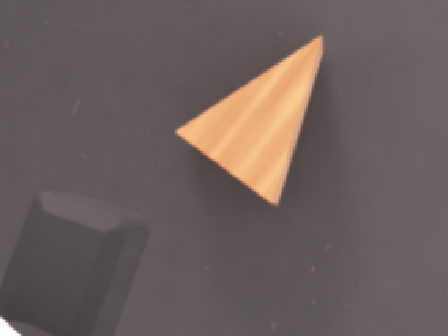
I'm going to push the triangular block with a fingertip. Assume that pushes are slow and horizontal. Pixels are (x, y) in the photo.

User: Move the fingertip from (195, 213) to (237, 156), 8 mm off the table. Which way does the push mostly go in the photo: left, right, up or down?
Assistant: up

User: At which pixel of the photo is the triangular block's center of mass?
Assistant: (260, 127)

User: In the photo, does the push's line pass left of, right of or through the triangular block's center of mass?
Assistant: Through it

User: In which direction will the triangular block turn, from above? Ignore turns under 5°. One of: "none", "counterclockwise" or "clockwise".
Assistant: none
